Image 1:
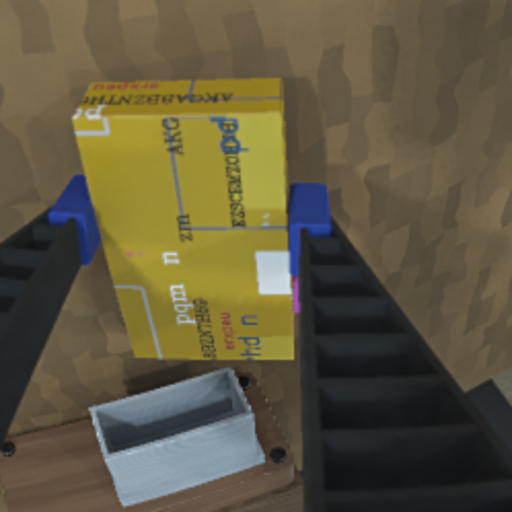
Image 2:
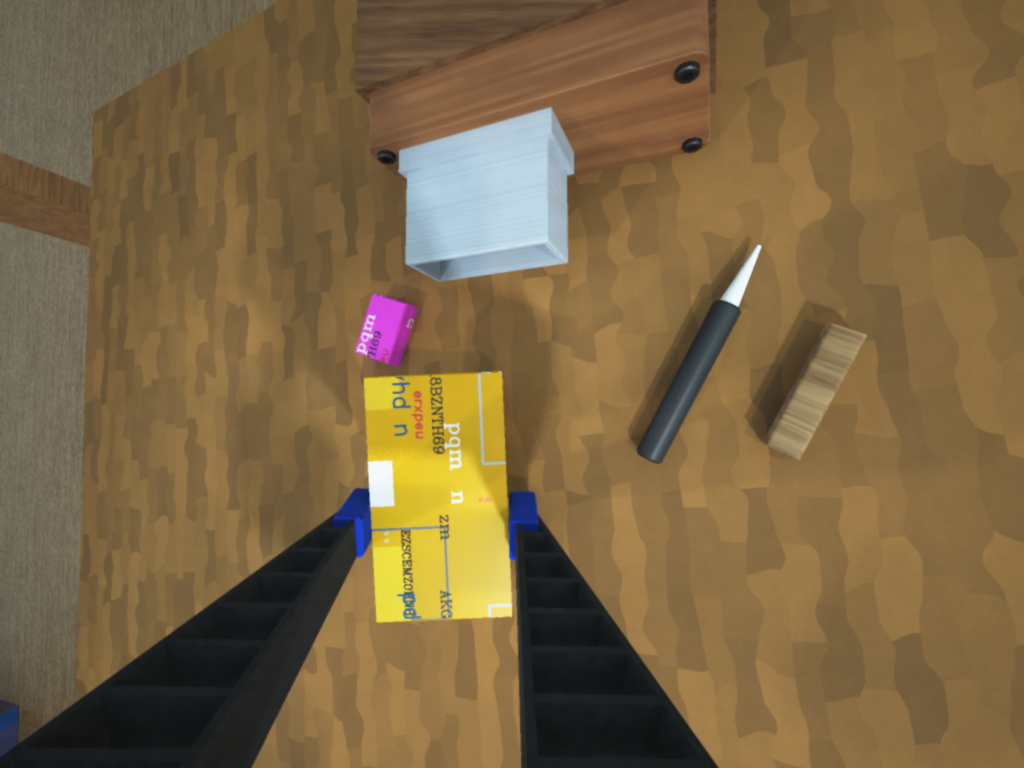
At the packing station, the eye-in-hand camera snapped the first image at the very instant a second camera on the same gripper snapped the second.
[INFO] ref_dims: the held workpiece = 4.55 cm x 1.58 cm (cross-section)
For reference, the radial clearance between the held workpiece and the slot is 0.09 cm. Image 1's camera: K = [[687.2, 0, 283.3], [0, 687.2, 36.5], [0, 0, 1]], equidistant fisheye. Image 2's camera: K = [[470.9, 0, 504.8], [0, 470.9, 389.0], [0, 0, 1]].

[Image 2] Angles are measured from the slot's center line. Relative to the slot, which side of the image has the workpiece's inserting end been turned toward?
Left
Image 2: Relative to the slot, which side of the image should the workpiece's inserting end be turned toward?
Right
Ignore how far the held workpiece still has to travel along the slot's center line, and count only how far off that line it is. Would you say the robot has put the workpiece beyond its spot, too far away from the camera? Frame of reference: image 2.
Yes
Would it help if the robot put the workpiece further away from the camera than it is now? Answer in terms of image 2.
No
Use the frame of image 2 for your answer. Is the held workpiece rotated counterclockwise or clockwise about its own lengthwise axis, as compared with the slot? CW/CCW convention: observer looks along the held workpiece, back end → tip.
Clockwise
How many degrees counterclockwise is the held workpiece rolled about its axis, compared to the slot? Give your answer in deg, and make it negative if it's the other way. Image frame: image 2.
-24
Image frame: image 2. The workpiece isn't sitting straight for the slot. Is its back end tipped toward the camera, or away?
Away
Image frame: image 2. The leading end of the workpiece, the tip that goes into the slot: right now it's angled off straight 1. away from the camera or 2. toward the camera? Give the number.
2
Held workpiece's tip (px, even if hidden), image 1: (215, 339)
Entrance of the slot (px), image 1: (169, 412)
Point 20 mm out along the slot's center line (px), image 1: (161, 383)
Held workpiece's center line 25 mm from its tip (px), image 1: (206, 281)
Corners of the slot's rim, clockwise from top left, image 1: (95, 410), (227, 370), (246, 411), (108, 454)
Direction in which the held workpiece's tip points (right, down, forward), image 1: [0.04, 0.90, 0.43]
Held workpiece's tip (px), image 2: (436, 374)
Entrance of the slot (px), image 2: (486, 264)
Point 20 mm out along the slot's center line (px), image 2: (486, 322)
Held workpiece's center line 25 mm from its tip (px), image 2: (439, 445)
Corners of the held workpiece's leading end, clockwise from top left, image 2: (365, 377), (500, 371), (500, 371), (377, 376)
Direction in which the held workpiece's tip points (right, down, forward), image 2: [-0.04, -1.00, -0.04]
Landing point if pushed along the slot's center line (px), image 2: (437, 270)
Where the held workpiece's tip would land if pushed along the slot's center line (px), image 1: (224, 397)
